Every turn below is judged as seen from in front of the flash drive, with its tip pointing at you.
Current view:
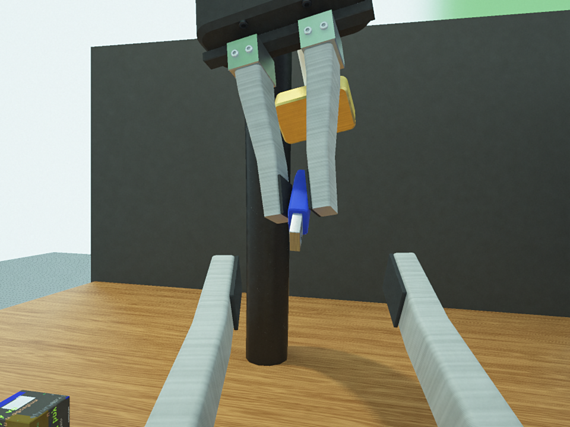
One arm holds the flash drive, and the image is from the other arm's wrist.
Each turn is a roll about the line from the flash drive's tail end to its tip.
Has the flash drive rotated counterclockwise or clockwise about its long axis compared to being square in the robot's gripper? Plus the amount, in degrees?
17° clockwise
